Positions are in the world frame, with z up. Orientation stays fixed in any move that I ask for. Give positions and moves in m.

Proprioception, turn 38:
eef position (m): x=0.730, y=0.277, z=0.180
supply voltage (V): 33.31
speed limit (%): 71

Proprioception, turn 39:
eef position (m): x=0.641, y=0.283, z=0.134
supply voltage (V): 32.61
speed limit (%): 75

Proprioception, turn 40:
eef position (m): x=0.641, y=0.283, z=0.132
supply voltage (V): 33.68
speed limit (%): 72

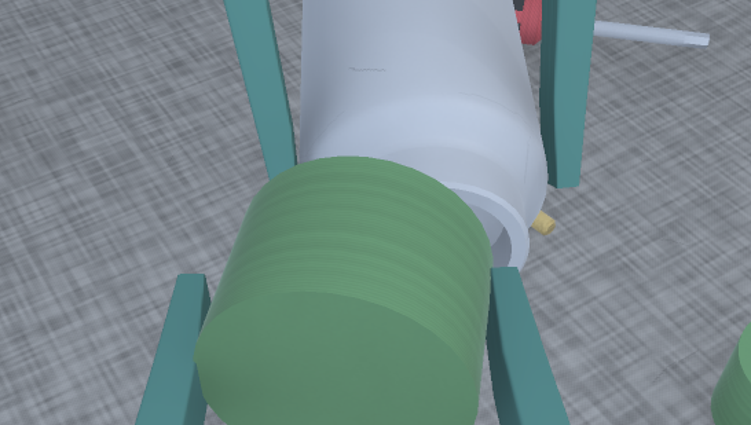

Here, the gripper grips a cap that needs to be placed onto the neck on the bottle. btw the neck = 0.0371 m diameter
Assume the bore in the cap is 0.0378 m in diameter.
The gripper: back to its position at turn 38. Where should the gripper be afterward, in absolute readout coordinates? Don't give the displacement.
x=0.730, y=0.277, z=0.180
